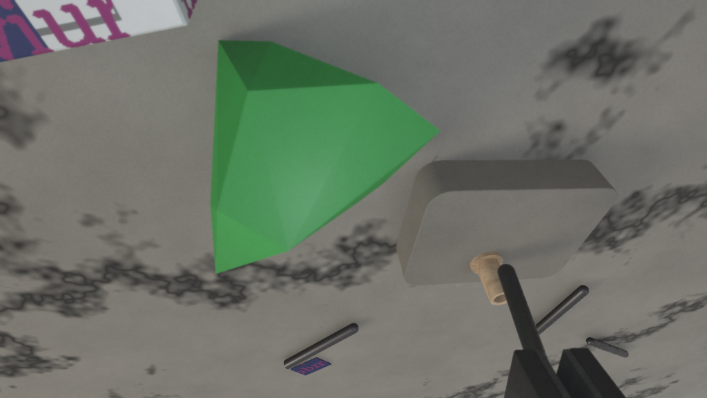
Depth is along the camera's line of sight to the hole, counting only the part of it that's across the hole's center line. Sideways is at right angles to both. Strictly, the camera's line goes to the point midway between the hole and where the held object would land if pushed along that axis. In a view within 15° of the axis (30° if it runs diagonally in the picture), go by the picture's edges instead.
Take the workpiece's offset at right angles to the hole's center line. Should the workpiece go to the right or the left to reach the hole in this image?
The left
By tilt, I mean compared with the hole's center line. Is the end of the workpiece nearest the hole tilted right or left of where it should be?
right
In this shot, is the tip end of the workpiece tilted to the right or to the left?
It's tilted to the right.
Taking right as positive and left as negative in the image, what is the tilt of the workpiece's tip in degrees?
5°
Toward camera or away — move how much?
24 mm away from the camera.
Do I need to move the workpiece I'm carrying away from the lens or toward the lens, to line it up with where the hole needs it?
I need to move it away from the lens.
